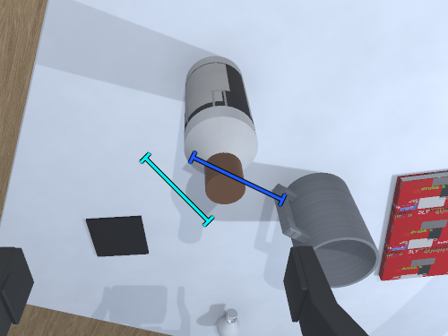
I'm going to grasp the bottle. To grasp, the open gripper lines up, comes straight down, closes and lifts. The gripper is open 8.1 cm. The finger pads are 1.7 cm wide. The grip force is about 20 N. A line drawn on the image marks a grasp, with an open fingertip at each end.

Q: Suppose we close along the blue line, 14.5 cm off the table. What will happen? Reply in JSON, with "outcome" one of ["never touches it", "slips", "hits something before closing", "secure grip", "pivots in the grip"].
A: {"outcome": "secure grip"}
